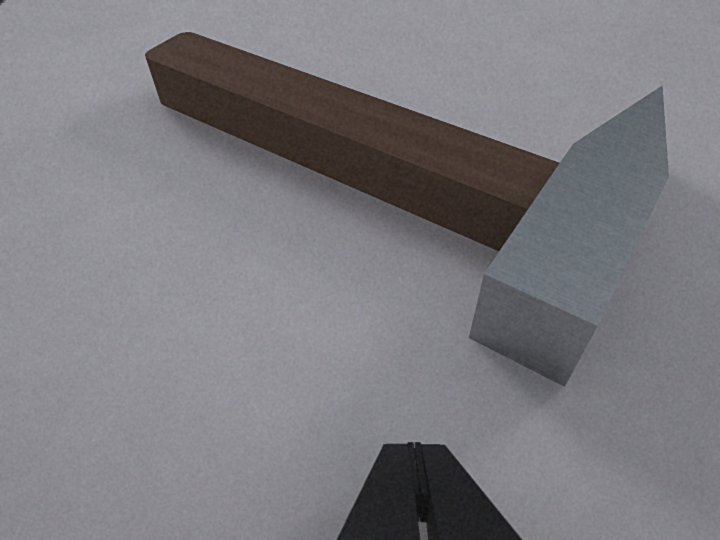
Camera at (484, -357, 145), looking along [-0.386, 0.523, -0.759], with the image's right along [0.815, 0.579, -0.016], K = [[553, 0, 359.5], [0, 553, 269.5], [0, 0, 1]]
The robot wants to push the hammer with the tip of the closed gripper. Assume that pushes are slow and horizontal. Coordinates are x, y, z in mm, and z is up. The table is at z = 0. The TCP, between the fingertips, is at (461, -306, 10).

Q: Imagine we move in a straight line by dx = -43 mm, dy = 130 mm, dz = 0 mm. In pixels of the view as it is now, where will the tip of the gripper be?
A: (491, 136)

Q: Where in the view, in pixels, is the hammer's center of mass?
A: (556, 218)

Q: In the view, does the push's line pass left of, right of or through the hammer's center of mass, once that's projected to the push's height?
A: Left of it

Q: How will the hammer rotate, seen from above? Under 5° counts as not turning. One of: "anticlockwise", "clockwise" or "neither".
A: clockwise
